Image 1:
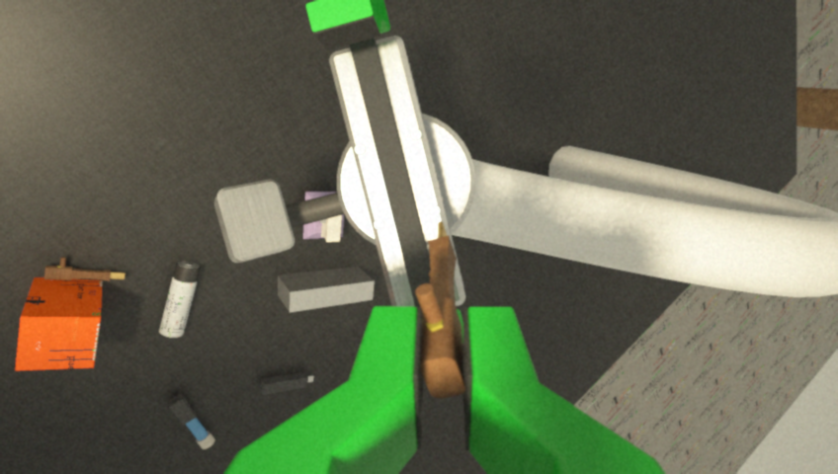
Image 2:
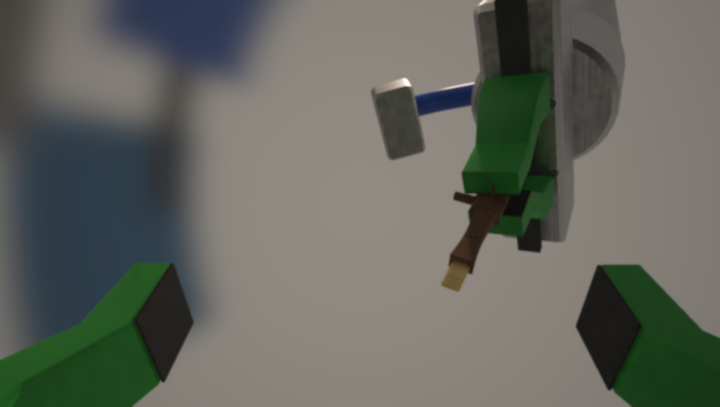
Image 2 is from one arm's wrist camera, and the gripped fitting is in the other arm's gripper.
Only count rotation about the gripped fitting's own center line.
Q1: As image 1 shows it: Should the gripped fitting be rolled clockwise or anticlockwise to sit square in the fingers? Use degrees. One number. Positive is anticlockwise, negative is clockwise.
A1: -15

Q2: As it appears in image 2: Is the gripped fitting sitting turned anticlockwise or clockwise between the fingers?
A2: clockwise

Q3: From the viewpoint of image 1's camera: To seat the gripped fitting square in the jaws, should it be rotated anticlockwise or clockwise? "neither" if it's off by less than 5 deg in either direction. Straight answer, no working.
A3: clockwise

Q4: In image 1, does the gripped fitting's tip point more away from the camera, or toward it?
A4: away
